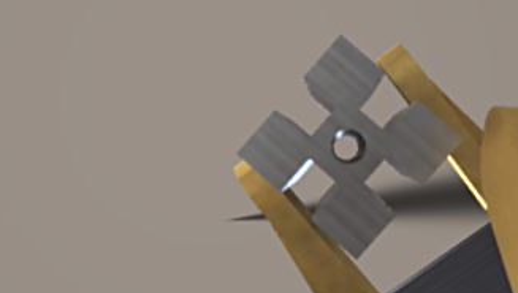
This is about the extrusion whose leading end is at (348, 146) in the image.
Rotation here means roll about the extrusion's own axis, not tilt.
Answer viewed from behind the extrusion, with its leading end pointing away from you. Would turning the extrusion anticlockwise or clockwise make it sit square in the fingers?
anticlockwise

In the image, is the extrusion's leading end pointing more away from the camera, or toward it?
toward
